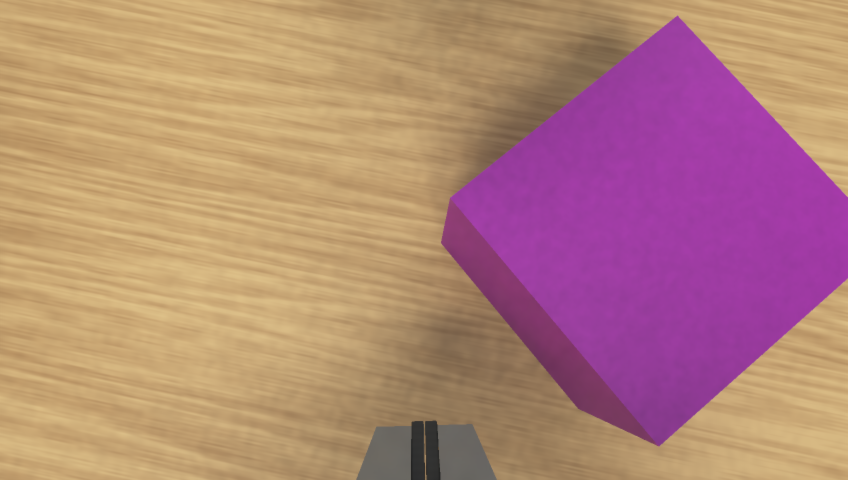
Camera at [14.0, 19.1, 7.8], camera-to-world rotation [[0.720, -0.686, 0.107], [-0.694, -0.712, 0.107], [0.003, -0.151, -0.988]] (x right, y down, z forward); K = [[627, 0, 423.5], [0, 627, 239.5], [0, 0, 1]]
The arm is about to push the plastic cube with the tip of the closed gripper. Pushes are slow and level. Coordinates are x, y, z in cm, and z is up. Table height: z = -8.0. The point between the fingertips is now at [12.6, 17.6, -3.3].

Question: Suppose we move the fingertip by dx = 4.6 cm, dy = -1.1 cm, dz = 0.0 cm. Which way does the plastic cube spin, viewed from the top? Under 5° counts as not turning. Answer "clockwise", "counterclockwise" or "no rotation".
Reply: counterclockwise

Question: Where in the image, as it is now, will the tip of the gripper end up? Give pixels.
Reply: [655, 317]

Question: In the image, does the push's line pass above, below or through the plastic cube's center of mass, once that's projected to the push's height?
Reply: Below it

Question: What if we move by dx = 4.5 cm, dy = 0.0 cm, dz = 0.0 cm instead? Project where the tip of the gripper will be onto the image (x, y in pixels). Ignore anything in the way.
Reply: [607, 276]
